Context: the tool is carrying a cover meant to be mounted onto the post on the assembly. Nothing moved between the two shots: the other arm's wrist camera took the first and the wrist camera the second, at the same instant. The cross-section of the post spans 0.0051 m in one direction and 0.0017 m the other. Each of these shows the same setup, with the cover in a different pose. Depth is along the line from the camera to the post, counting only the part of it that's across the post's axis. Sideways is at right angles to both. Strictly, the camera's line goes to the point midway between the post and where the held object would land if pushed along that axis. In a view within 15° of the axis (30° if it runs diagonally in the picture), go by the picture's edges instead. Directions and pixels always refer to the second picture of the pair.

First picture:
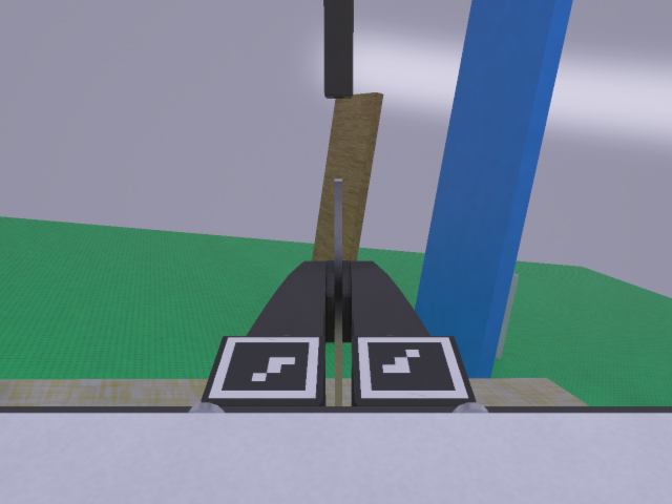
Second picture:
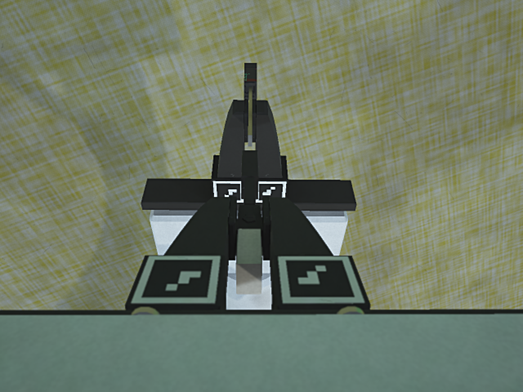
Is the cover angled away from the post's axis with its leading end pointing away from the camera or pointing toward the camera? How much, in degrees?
0 degrees

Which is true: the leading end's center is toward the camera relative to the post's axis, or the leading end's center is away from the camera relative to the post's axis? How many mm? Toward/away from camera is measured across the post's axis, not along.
0 mm

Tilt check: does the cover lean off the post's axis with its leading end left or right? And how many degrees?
0 degrees

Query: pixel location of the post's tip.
(250, 140)

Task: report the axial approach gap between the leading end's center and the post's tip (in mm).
17

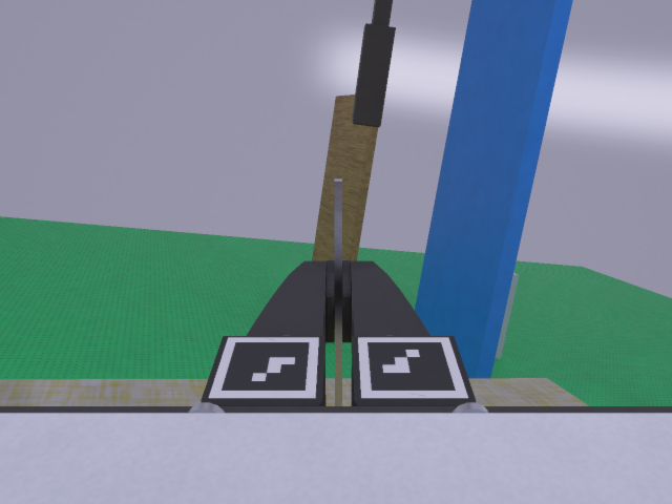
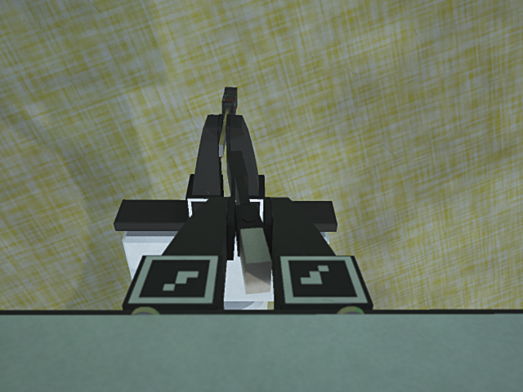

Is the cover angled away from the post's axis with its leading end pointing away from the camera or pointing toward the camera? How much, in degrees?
5 degrees toward

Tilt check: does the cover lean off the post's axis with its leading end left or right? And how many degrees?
8 degrees left

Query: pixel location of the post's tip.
(221, 150)

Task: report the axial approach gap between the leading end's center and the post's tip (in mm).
12

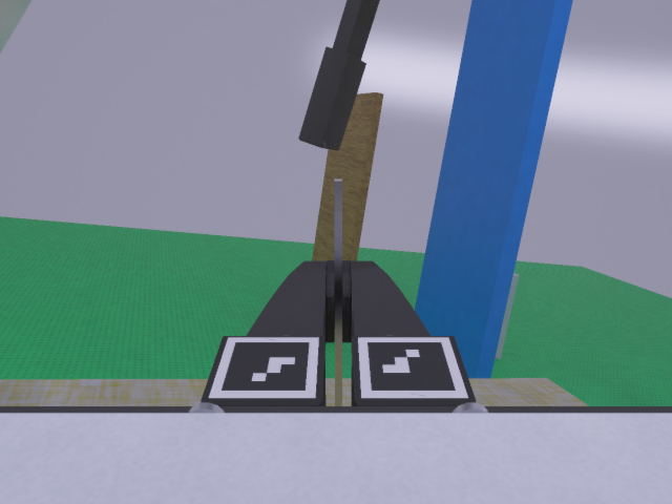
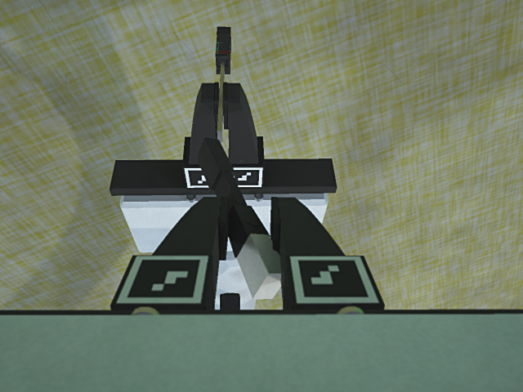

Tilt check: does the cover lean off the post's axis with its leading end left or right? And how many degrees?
18 degrees left

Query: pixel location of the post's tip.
(219, 136)

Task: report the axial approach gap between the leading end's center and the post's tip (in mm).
7

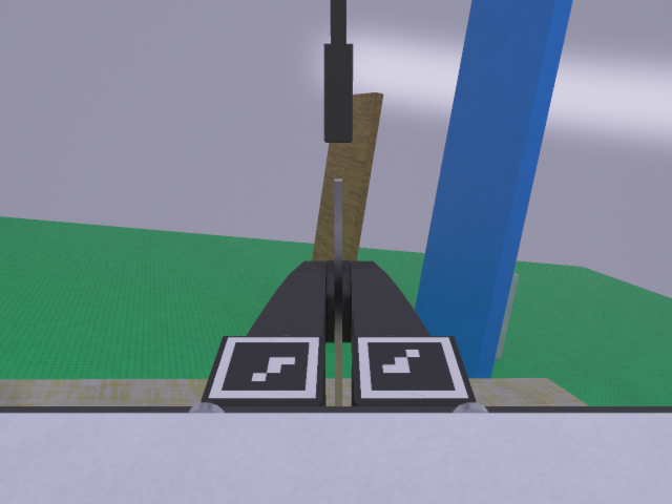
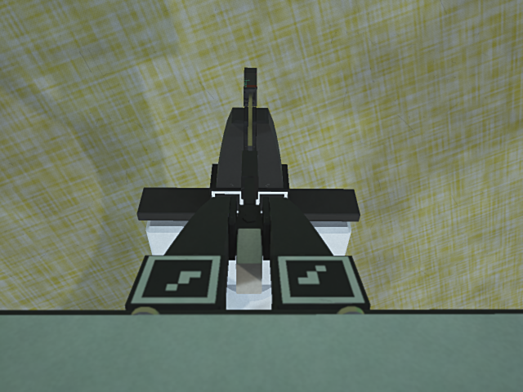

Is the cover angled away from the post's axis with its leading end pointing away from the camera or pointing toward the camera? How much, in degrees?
0 degrees

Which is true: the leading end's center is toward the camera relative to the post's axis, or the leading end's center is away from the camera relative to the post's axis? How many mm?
0 mm

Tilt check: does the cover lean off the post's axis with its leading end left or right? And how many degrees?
0 degrees

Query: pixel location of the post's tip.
(250, 151)

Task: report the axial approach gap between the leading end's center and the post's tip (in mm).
8

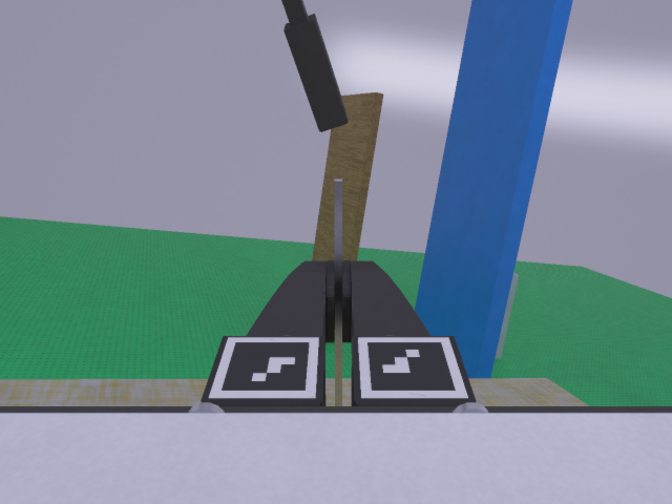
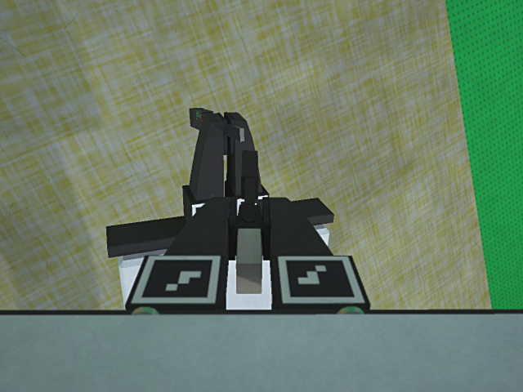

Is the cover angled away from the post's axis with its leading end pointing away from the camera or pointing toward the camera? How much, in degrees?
8 degrees away

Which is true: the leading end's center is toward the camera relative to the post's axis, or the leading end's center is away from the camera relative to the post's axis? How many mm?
3 mm away

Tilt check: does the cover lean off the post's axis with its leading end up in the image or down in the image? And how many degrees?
24 degrees up

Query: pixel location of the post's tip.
(242, 135)

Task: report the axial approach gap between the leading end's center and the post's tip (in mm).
12

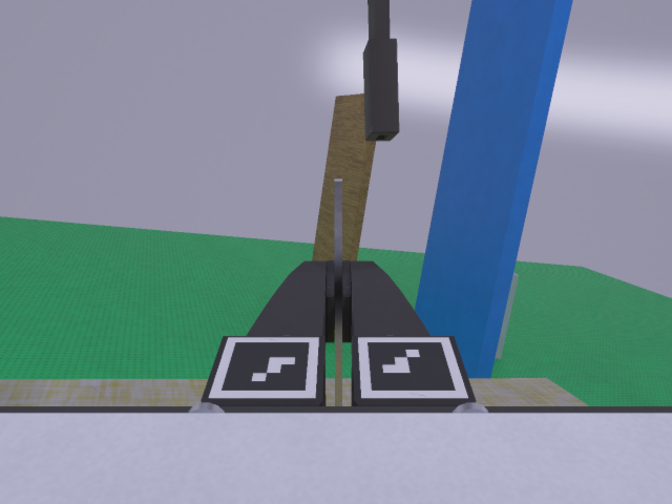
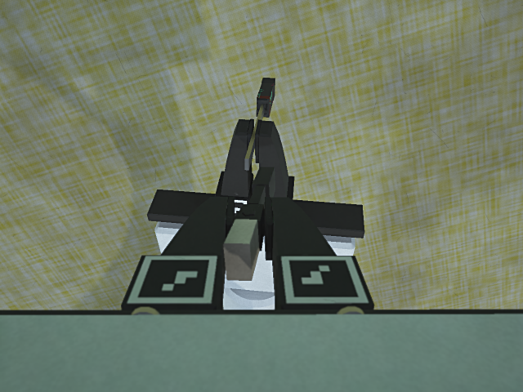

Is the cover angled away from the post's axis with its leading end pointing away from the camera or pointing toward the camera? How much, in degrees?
11 degrees away

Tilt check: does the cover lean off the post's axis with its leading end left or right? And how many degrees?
4 degrees right

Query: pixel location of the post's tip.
(246, 164)

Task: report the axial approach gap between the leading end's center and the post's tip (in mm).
9
